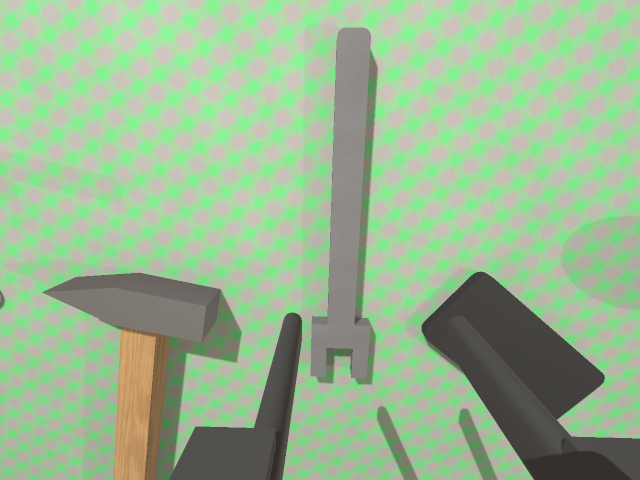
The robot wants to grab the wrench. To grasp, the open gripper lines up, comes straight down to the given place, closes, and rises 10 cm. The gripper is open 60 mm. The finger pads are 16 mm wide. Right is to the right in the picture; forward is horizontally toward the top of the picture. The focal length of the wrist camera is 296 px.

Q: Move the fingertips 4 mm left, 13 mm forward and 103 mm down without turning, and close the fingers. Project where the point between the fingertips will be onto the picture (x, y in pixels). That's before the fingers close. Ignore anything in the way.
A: (348, 240)

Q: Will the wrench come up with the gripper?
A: Yes.
